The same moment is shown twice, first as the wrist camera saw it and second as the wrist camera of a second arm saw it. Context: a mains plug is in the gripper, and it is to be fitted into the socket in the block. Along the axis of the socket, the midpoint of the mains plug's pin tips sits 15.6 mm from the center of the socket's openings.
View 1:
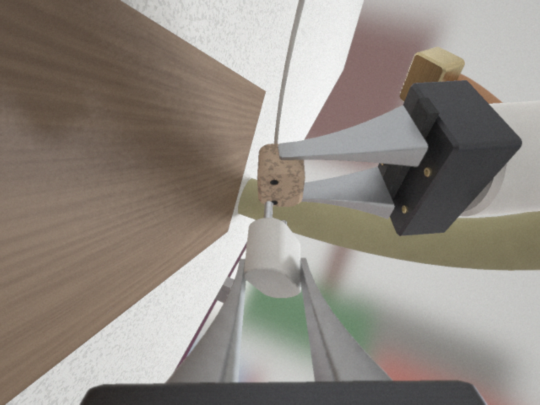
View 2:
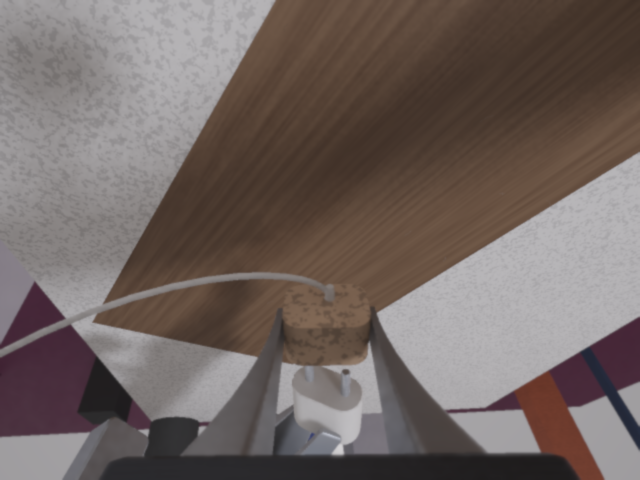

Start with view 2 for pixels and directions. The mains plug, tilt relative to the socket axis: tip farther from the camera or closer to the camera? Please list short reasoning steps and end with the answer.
Tip at [326, 364]
30 mm back along its center line: [326, 404]
If it were straight, that would be at [327, 406]
The difference has a component of 1.5 px farther from the camera
At about 1.76 px/mm, that's 1.5 / 1.76 = 0.9 mm
Its tail end leans asin(0.9 / 30) = 2° that way, so its tip points closer to the camera
Final answer: closer

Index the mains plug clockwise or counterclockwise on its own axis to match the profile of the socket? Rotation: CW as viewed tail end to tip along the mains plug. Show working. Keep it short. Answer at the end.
Across its tip, its midline runs from [304, 356] to [350, 373]
Matched to the socket, that would run from [302, 364] to [351, 364]
So it's rolled about 26° counterclockwise
Final answer: clockwise

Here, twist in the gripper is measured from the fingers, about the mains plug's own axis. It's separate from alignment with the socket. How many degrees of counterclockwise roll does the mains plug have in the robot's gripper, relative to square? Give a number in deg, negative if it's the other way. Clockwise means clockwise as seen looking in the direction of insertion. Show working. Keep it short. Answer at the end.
Across its tip, its midline runs from [304, 356] to [350, 373]
Square in the fingers, that would run from [302, 364] to [351, 364]
So it's rolled about 26° counterclockwise
Final answer: +26

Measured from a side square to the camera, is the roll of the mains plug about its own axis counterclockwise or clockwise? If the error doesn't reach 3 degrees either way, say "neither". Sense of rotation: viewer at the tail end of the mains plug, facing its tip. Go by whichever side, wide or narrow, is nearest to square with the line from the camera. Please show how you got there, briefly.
Across its tip, its midline runs from [304, 356] to [350, 373]
Square to the camera, that would run from [302, 364] to [351, 365]
So it's rolled about 24° counterclockwise
Final answer: counterclockwise

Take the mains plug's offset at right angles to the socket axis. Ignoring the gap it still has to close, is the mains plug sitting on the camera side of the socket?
Yes

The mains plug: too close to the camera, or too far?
Too close

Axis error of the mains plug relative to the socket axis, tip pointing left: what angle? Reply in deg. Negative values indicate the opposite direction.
0

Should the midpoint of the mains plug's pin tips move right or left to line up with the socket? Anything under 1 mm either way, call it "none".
right

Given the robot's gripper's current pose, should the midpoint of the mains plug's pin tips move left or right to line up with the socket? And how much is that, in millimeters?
right, 1.5 mm

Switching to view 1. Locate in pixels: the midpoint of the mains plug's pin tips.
[276, 212]

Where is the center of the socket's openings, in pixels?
[274, 193]

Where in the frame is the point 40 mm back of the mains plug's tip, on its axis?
[273, 280]

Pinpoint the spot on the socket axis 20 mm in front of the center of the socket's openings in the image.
[273, 220]

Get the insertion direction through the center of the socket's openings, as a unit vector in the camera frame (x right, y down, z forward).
[0.02, -0.80, 0.60]

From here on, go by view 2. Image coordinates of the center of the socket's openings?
[330, 337]

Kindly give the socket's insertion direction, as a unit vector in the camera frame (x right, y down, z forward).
[-0.02, -0.87, -0.49]

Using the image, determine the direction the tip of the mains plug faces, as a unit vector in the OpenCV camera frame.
[-0.02, -0.86, -0.51]

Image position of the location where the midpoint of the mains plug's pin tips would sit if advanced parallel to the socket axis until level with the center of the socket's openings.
[326, 340]

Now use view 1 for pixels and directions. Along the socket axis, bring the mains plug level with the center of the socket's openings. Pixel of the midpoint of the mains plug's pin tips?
[276, 191]
